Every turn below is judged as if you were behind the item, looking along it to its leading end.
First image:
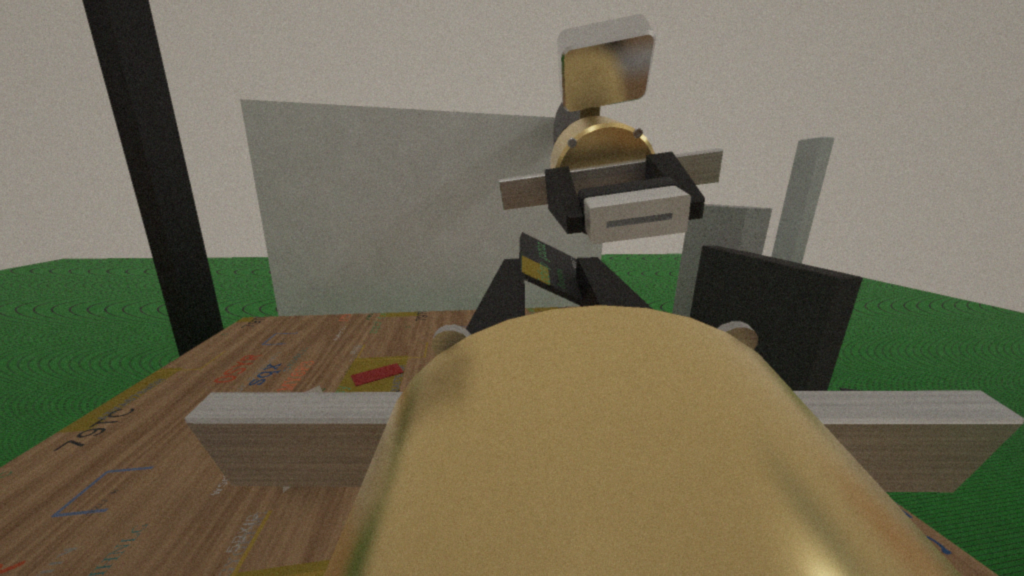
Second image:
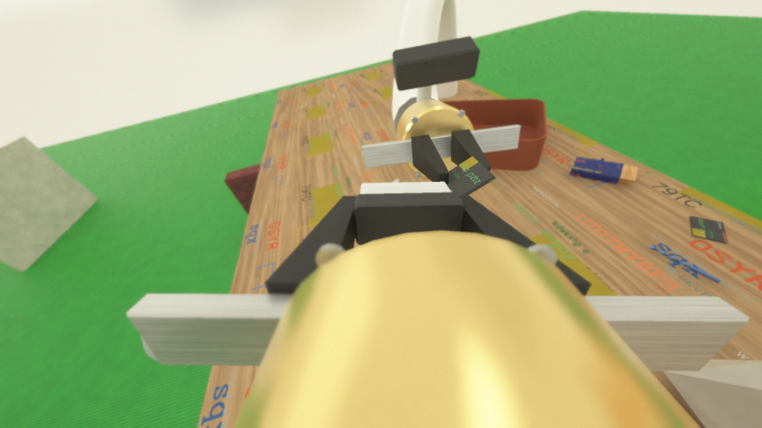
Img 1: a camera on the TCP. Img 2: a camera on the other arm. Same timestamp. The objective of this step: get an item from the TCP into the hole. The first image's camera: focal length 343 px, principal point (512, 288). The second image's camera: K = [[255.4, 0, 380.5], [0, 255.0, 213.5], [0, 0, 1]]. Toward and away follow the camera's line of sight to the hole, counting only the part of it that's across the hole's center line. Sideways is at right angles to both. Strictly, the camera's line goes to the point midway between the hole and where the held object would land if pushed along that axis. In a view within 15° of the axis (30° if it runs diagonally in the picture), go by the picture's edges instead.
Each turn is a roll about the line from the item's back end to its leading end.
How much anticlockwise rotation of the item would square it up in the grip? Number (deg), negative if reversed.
28.7
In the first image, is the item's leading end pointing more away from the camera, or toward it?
away
